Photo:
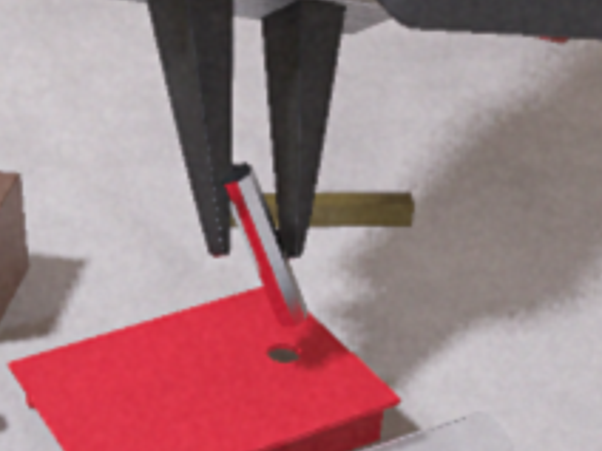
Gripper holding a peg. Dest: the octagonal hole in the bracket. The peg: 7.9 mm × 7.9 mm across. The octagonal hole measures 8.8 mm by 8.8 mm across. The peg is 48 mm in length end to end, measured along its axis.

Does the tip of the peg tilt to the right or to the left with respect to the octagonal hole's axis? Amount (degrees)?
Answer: right, 19 degrees

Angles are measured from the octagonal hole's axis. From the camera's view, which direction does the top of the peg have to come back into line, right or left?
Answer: Right

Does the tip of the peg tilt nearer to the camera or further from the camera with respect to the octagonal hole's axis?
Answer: further

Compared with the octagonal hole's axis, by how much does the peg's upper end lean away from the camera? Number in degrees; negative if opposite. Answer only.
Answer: -7

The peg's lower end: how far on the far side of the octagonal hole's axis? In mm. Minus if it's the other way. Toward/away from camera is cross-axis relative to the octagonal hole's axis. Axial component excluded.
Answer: 3
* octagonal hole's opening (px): (283, 352)
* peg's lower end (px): (293, 316)
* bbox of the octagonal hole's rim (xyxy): [266, 342, 300, 363]
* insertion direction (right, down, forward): [0.03, 0.79, 0.62]
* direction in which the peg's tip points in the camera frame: [0.38, 0.69, 0.62]
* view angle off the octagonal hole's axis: 53 degrees
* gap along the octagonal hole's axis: 10 mm
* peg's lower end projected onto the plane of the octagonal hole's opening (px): (290, 347)
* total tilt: 21 degrees
